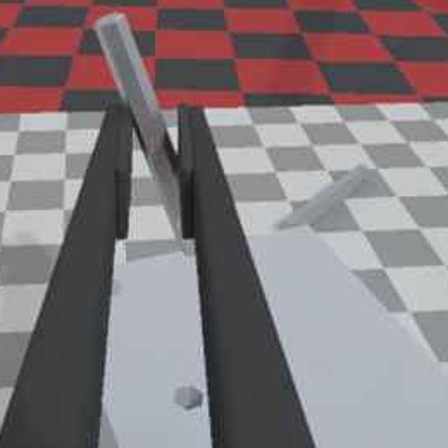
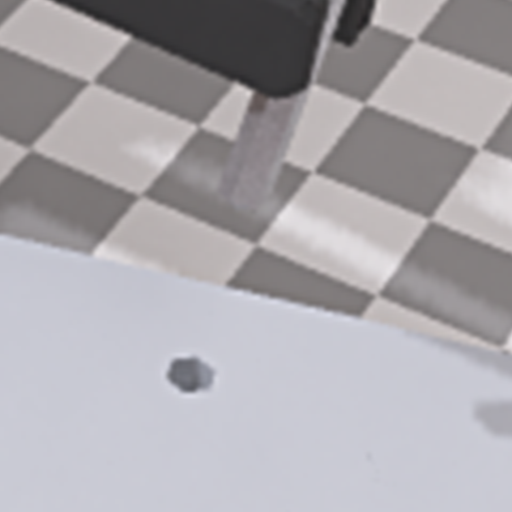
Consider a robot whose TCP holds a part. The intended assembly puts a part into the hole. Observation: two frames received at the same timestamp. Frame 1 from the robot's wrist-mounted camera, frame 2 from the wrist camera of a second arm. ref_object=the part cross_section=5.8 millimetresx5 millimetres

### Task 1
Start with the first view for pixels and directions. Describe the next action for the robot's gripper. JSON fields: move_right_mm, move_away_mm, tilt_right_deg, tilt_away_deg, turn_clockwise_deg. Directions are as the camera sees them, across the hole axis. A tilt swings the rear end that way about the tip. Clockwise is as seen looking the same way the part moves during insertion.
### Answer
{"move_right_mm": -0.5, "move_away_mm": -3.1, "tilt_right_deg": 20, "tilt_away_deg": 0, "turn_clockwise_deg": -20}
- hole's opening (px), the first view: [188, 397]
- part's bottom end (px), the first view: [195, 248]
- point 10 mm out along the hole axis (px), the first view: [189, 353]
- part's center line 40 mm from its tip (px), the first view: [123, 58]
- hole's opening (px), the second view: [190, 374]
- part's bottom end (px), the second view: [241, 199]
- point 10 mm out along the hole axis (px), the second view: [199, 316]
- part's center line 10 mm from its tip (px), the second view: [271, 119]
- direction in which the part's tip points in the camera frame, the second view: [-0.24, 0.84, 0.49]
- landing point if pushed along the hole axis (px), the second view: [208, 389]
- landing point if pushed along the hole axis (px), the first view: [191, 385]
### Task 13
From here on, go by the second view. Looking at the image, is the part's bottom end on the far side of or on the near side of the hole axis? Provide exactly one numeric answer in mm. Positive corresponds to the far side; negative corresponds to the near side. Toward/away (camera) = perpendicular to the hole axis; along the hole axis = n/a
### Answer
-2.0
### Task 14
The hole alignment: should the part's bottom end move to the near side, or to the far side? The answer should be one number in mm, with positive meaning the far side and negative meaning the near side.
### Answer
2.0
